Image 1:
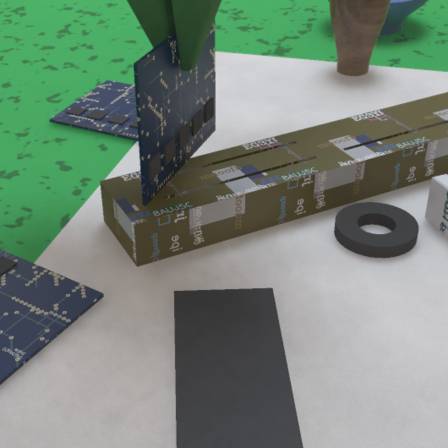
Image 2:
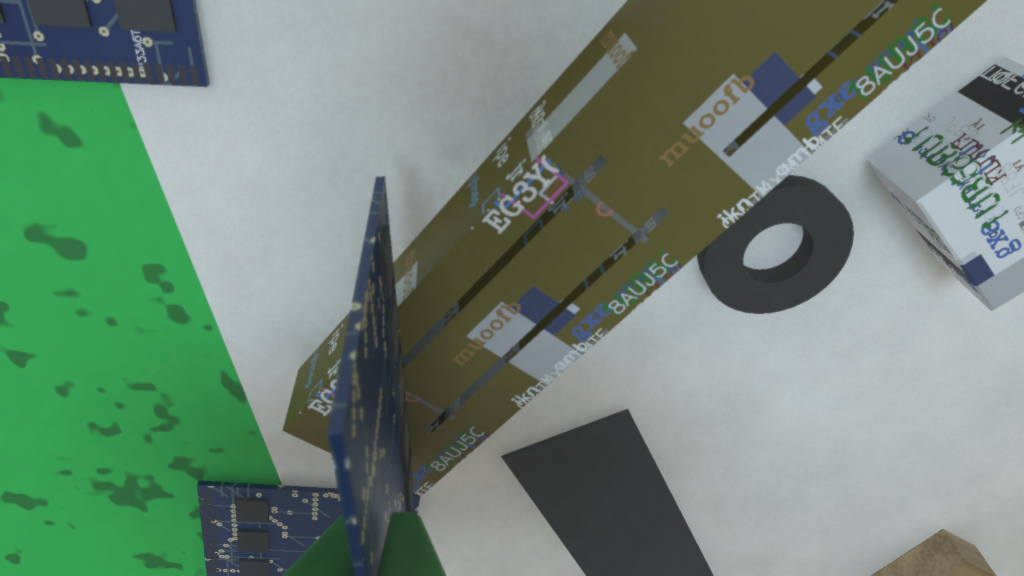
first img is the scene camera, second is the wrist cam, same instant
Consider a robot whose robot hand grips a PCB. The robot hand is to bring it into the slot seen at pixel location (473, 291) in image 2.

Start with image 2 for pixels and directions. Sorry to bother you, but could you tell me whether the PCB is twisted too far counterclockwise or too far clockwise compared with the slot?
Counterclockwise

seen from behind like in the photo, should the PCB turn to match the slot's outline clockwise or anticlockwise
clockwise

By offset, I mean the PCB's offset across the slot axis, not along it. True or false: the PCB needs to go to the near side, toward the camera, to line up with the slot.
True

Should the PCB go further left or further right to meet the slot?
right

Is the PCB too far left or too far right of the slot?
left

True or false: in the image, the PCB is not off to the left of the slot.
False
